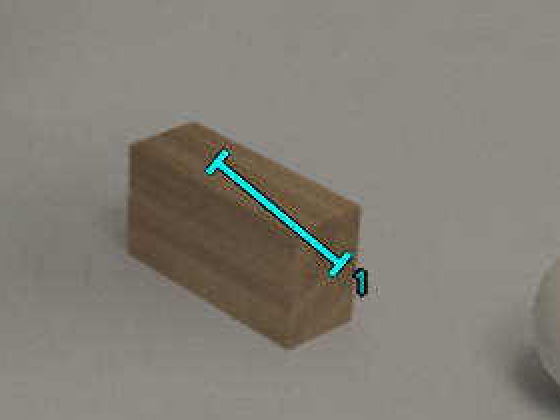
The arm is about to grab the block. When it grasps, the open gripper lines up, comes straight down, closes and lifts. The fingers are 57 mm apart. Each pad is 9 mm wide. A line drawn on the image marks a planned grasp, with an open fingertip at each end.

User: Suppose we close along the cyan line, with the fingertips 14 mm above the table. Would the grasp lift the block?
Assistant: No
